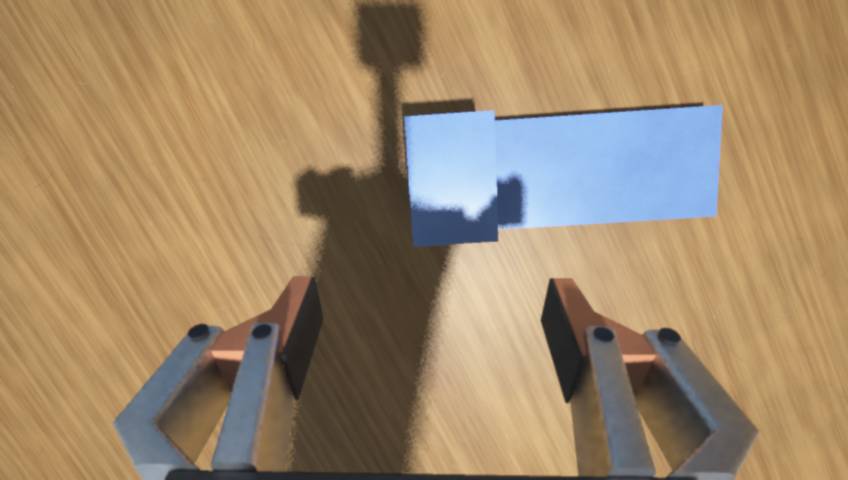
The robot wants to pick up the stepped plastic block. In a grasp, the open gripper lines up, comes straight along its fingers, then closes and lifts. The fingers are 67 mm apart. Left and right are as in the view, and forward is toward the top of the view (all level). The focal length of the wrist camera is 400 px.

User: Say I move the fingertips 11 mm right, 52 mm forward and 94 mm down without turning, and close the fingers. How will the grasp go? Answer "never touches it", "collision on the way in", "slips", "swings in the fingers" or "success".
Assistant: success

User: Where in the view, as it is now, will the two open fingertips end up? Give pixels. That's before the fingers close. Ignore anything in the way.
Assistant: (387, 143) and (519, 143)

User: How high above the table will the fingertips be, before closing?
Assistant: 31 mm

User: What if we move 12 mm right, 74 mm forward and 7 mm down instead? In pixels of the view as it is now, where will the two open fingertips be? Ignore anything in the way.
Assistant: (356, 42) and (593, 41)
